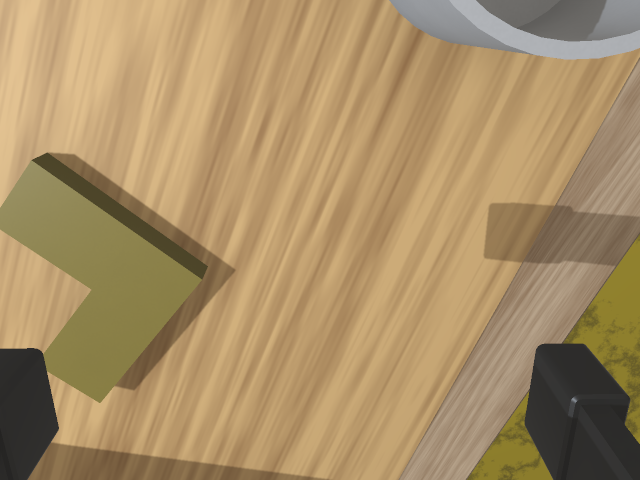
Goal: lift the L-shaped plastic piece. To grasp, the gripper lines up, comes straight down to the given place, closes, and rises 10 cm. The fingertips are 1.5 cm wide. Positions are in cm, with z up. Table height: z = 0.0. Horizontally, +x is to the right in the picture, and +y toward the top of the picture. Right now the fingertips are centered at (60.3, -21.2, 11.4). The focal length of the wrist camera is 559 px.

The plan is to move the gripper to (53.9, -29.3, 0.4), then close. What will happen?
It slips out as the fingers close.

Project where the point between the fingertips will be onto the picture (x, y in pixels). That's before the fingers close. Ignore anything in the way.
(150, 391)

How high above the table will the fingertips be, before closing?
0.4 cm
